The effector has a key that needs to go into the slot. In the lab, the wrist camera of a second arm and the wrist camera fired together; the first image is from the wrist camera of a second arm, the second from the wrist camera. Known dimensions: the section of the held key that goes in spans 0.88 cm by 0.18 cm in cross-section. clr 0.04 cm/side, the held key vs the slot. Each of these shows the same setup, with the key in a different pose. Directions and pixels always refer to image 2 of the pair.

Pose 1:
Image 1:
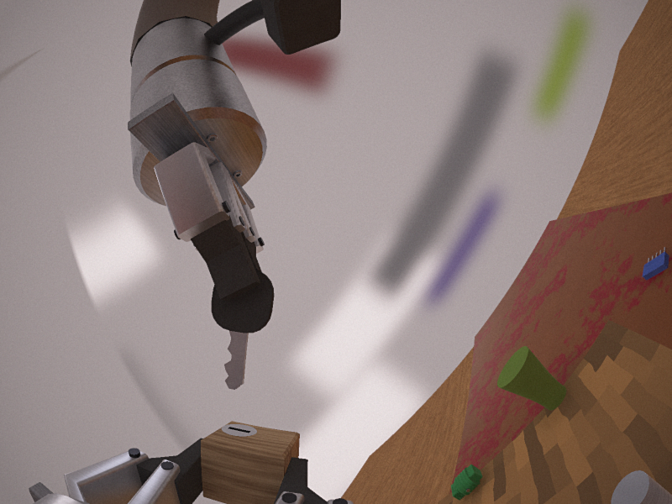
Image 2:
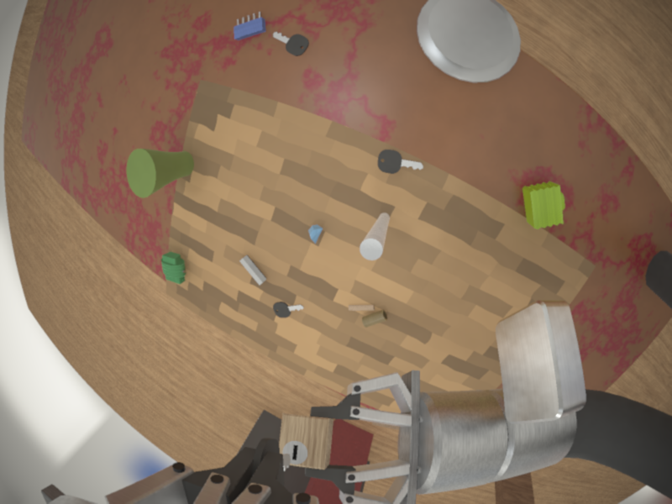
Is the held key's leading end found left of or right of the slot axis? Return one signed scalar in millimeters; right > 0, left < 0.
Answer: 0.4
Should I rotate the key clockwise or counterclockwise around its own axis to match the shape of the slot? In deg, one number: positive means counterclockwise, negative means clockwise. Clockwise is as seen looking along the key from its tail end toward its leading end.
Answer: -1
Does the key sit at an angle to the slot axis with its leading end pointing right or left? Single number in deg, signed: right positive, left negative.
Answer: 1
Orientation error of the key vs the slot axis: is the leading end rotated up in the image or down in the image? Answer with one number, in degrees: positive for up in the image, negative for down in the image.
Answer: -1

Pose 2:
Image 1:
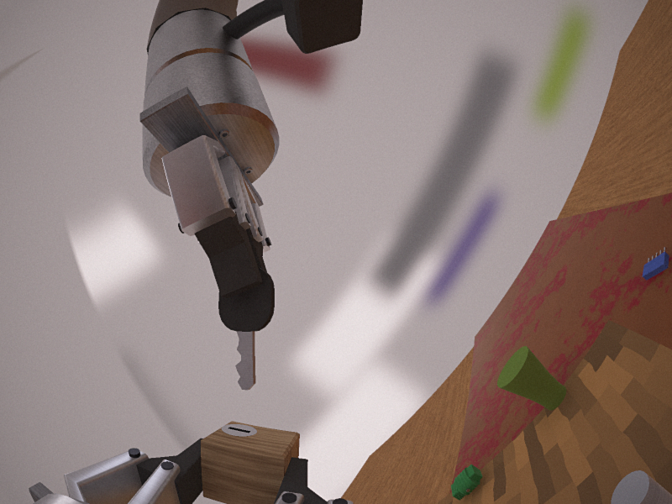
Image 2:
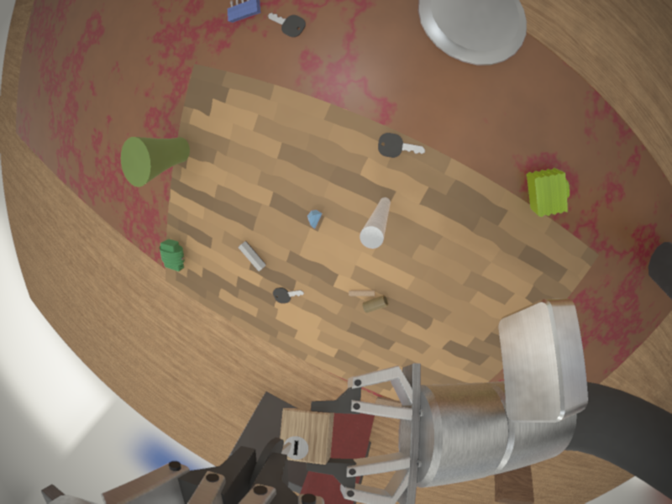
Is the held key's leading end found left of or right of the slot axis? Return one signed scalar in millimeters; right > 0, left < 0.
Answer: 0.1
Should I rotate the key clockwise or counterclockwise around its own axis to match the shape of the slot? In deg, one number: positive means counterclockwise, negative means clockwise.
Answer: 14
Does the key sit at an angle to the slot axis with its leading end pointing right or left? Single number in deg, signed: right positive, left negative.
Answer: 0
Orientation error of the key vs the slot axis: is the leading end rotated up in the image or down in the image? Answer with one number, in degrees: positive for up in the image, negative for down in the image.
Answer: 5
